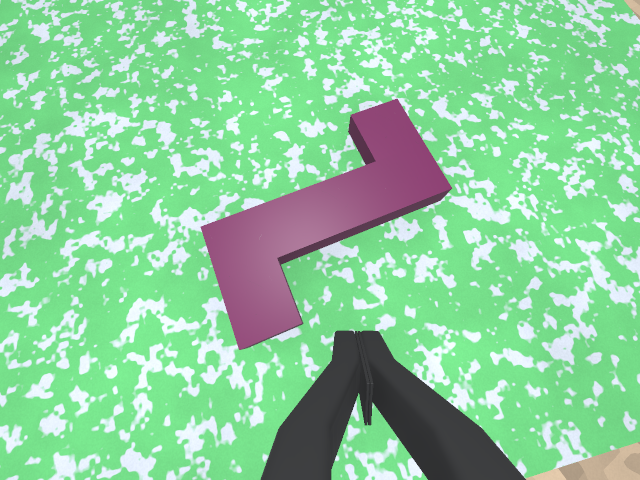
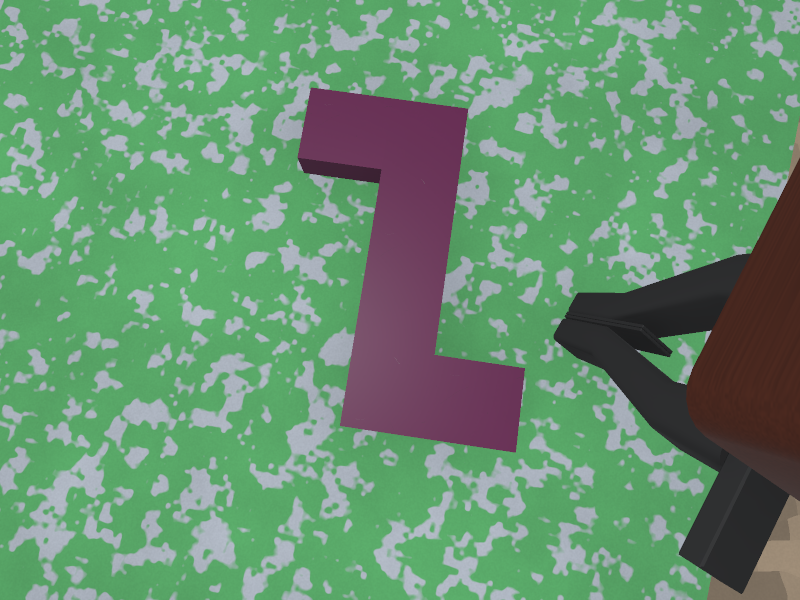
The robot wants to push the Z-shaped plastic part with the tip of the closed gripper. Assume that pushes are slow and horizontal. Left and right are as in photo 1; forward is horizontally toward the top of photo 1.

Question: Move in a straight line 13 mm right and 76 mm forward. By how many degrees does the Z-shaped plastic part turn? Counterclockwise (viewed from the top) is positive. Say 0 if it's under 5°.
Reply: 14
